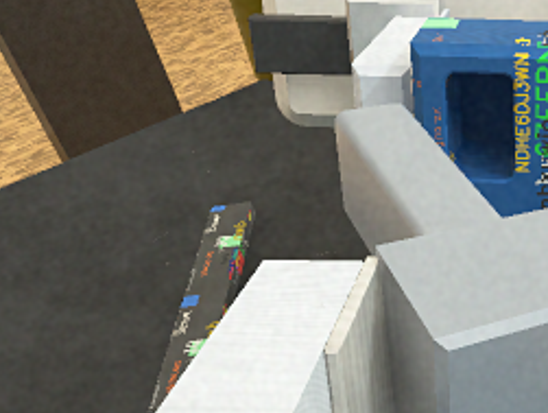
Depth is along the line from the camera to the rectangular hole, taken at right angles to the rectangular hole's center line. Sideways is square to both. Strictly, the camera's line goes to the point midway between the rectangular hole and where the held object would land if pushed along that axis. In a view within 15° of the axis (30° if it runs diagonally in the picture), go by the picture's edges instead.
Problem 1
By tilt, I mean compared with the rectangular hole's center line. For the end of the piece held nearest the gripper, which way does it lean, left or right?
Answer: right
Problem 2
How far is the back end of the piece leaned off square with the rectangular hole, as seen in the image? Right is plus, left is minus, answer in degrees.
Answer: 29°
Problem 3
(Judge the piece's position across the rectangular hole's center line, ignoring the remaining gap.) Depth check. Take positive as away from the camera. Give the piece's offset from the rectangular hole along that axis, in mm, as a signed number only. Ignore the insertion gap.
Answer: +8.2
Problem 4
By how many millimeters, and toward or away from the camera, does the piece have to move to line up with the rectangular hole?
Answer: 8.2 mm toward the camera.
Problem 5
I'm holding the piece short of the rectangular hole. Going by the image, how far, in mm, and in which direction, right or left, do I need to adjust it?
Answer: 13.8 mm, right
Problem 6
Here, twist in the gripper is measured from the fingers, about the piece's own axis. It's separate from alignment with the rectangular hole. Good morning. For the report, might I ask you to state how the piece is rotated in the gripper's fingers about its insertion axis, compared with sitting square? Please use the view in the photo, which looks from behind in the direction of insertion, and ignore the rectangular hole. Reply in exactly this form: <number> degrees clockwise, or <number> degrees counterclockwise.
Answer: 2 degrees clockwise
